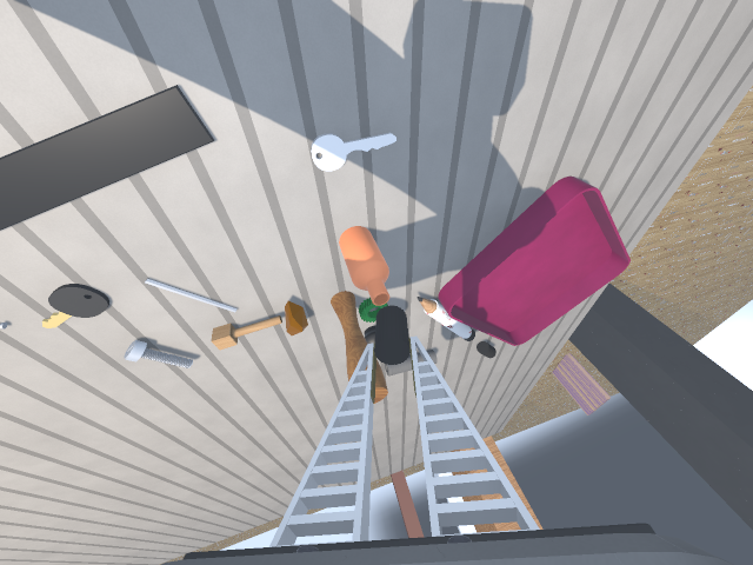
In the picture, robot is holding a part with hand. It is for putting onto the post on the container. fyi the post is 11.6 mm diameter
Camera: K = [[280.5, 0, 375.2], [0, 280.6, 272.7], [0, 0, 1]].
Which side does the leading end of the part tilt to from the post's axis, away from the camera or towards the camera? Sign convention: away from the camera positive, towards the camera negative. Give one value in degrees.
19.6
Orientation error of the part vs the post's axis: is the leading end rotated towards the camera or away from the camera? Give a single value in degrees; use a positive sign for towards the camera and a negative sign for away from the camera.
-19.6
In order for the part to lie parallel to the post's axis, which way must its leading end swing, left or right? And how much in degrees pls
13.3° left
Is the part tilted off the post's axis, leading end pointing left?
No
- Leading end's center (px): (391, 318)
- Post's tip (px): (381, 299)
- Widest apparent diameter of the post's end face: 18 px
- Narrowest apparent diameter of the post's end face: 12 px
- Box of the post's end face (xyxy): [372, 292, 389, 305]
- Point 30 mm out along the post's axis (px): (397, 338)
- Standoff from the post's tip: 16 mm
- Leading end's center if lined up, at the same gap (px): (389, 318)
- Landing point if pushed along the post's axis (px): (382, 298)
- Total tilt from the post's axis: 23.6°
